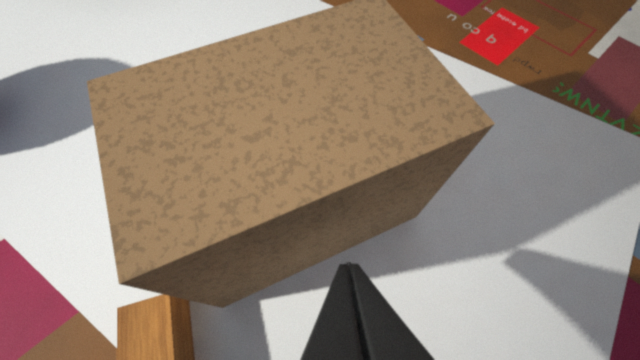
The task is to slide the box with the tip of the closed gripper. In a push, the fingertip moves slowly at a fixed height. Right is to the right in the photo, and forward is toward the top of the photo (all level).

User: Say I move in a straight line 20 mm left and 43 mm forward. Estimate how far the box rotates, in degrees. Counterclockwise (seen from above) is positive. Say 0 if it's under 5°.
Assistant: 0
